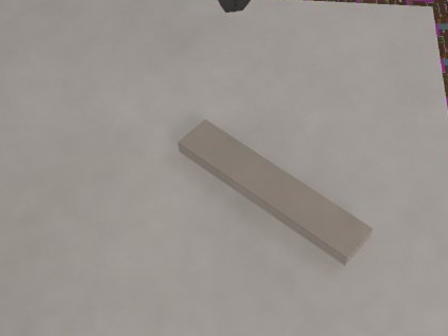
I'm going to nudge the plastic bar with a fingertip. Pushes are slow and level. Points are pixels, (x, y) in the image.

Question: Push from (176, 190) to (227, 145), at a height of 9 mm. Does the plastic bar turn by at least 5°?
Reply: Yes.
